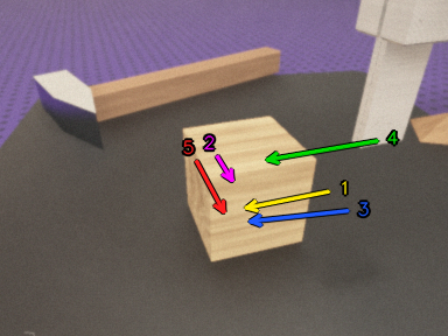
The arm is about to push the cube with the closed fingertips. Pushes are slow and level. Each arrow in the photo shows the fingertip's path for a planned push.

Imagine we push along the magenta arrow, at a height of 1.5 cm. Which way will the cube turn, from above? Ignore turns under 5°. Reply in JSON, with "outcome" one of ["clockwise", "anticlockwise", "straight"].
{"outcome": "straight"}
